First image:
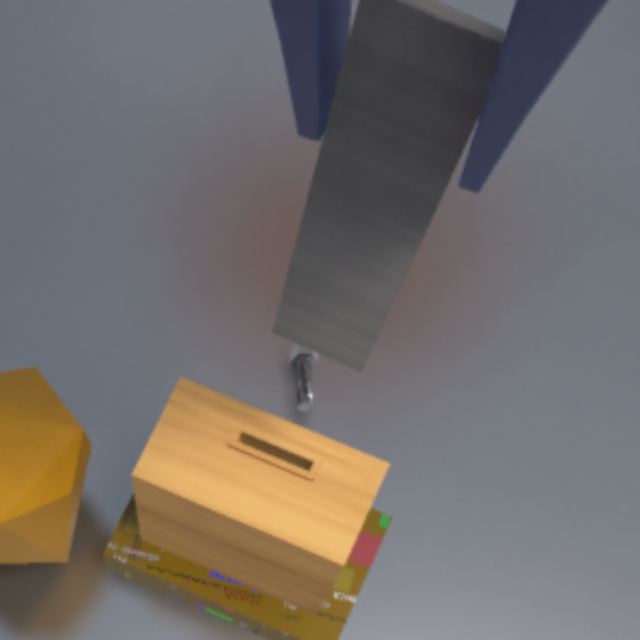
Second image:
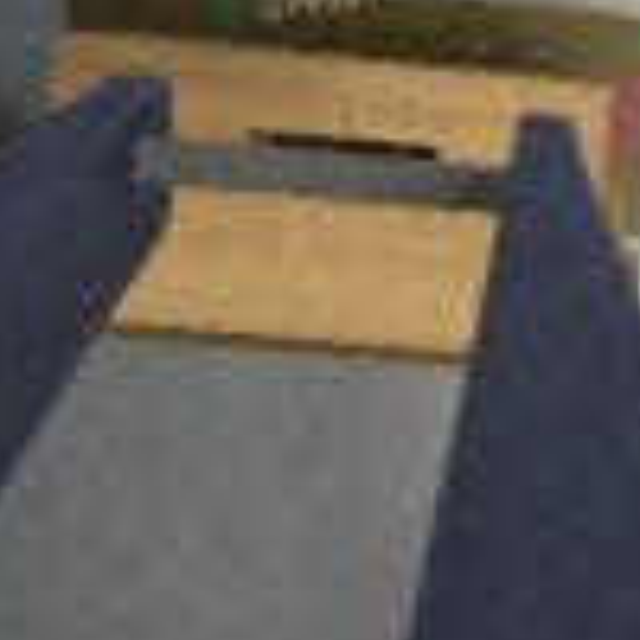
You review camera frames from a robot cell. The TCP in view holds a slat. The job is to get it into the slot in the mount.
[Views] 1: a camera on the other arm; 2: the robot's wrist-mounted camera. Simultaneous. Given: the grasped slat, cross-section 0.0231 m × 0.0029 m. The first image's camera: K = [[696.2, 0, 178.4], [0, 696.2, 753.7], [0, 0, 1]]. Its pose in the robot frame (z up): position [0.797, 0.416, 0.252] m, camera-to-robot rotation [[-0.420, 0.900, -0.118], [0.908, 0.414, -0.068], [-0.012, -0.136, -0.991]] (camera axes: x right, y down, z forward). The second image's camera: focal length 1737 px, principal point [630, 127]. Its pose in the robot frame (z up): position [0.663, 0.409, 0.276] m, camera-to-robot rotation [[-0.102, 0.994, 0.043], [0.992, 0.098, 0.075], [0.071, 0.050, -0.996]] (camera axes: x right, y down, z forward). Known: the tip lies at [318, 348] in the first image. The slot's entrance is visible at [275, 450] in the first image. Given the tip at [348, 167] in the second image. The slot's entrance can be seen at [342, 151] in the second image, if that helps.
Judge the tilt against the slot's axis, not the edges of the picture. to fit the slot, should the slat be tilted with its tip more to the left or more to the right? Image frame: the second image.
right
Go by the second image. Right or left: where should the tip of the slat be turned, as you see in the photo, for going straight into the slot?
right
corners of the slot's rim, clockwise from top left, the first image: [241, 430], [313, 461], [309, 470], [236, 440]
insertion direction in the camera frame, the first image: [0.01, 0.14, 0.99]
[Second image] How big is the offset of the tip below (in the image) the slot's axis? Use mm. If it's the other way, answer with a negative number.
-1.1
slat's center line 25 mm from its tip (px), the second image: [341, 169]
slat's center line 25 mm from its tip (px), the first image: [351, 255]
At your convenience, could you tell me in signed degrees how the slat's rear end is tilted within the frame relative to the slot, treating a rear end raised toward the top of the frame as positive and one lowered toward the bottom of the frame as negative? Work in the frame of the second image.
+4°
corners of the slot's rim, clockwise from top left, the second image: [247, 128], [437, 147], [435, 173], [245, 155]
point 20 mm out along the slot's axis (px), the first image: [284, 408]
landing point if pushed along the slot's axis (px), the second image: [380, 141]
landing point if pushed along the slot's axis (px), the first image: [291, 452]
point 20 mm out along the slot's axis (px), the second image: [325, 162]
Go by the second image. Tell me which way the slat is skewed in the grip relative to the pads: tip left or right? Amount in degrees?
6 deg left
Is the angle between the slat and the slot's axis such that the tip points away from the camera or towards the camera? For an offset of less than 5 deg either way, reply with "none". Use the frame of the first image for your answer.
none
